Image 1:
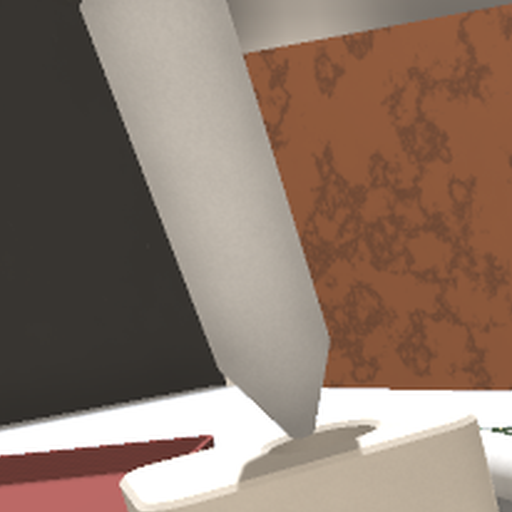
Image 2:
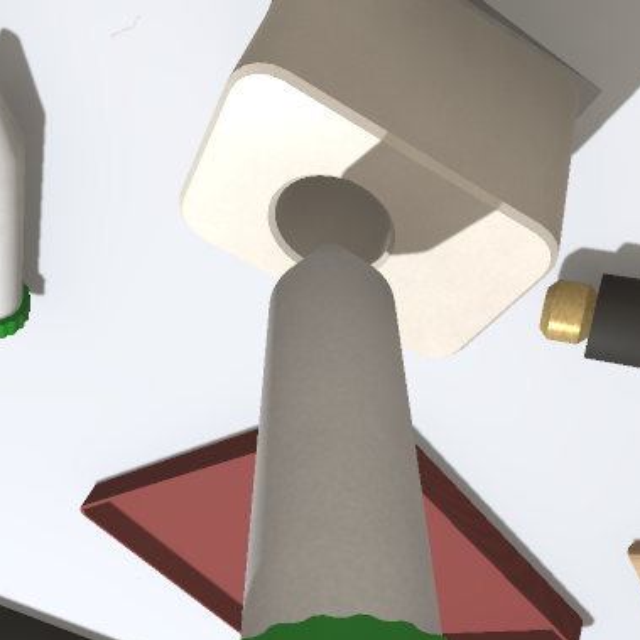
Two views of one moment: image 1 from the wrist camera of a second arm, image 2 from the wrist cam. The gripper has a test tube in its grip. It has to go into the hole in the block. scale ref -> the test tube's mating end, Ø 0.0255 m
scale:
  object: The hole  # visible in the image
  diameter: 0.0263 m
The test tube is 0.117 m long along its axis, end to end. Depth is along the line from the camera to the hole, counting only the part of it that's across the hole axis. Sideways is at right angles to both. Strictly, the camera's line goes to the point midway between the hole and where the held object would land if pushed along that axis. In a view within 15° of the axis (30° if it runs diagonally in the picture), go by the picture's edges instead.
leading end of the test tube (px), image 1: (301, 431)
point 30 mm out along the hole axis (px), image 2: (293, 328)
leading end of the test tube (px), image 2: (330, 255)
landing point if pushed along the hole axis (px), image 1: (303, 436)
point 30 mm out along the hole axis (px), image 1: (288, 315)

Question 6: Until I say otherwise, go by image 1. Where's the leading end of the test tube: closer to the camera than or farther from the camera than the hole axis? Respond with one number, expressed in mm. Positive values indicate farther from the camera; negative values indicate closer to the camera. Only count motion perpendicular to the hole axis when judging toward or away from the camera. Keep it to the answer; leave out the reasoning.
4.8
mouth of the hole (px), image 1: (321, 435)
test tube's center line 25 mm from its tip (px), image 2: (332, 316)
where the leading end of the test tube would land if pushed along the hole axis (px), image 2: (332, 251)
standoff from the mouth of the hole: 1.3 mm
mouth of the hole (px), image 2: (330, 229)

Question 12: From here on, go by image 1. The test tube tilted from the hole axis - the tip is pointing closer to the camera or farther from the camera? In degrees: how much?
20.6° farther

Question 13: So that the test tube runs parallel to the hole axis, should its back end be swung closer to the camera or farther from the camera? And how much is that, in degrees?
20.6° farther
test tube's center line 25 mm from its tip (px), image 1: (271, 343)

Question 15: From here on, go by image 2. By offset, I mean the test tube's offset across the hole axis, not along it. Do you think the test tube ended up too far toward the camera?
No

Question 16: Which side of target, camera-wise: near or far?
Far.
